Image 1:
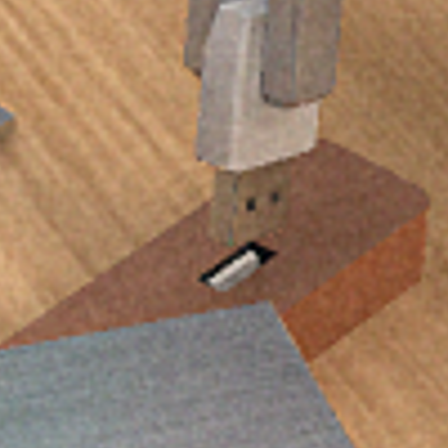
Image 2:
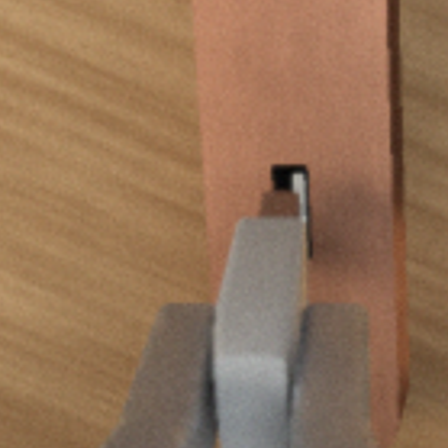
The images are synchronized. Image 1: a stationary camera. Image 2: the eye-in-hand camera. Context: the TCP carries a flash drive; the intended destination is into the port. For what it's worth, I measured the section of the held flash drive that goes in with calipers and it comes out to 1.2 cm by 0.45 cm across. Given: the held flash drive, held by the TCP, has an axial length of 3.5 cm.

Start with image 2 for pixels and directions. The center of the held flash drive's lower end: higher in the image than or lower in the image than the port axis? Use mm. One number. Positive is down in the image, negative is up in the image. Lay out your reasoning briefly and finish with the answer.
Tip at [283, 234], port at [291, 212]
Gap along the axis ≈ 4.7 mm
Pushed straight in, it lands at [292, 225]
Its miss has a component of 13.0 px down in the image
Scale that way ≈ 7.58 px/mm
Offset = 13.0 / 7.58 = 1.7 mm
So: 1.7
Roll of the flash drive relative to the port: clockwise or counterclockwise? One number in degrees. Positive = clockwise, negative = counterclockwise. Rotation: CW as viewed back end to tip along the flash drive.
3
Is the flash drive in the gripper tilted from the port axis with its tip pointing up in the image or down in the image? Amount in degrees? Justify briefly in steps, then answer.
Tip at [283, 234]
30 mm back along its center line: [258, 394]
If it were straight, that would be at [204, 321]
The difference has a component of 74.5 px down in the image
At about 10.21 px/mm, that's 74.5 / 10.21 = 7.3 mm
Its back end leans asin(7.3 / 30) = 14° that way, so its tip points up in the image
So: Up, 14°
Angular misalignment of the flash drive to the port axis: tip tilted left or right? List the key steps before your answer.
Tip at [283, 234]
30 mm back along its center line: [258, 394]
If it were straight, that would be at [204, 321]
The difference has a component of 48.4 px right
At about 10.45 px/mm, that's 48.4 / 10.45 = 4.6 mm
Its back end leans asin(4.6 / 30) = 9° that way, so its tip points left
So: Left
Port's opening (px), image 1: [237, 266]
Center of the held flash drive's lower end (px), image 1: [246, 234]
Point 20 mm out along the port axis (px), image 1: [244, 152]
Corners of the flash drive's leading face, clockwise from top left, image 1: [206, 238], [262, 221], [286, 230], [230, 248]
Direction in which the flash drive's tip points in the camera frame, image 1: [-0.12, 0.94, 0.33]
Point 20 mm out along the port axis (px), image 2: [248, 257]
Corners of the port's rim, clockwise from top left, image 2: [270, 164], [308, 164], [312, 259], [275, 258]
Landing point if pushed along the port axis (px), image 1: [245, 260]
